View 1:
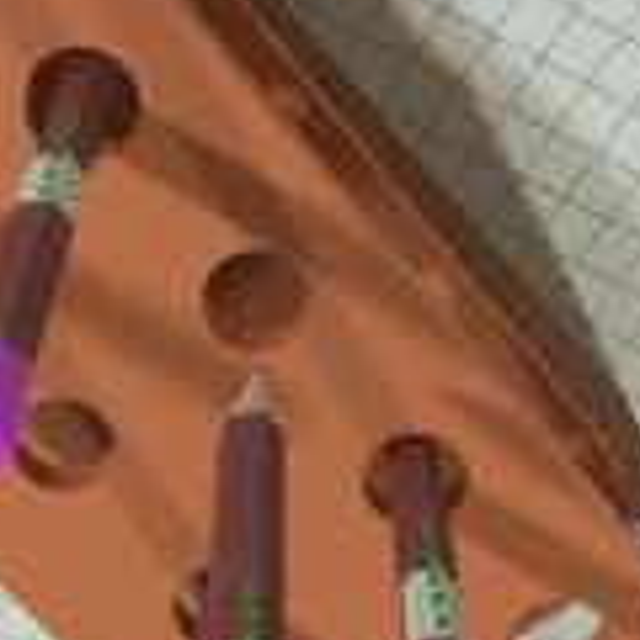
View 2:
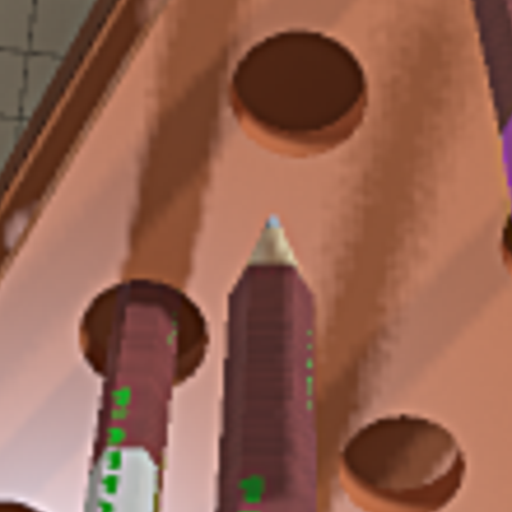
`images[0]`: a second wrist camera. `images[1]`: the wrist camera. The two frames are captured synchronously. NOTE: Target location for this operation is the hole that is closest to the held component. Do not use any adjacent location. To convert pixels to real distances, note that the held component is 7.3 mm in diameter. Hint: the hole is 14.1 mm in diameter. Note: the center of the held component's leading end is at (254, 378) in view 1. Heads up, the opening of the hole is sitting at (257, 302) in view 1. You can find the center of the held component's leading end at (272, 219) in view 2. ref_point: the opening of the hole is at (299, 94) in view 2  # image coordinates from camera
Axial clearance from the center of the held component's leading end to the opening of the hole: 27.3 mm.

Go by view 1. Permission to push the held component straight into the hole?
No. Shift the held component 3 mm away from the camera. Then push it straight in.
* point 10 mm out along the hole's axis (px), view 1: (255, 335)
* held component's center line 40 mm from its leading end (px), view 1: (247, 566)
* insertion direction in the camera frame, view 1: [0.06, -0.50, 0.86]
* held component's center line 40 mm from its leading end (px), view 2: (267, 455)
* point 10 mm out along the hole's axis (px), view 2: (299, 134)
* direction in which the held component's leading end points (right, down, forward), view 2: [0.06, -0.50, 0.86]
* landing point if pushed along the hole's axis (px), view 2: (275, 101)
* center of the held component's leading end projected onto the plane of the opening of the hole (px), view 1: (258, 283)
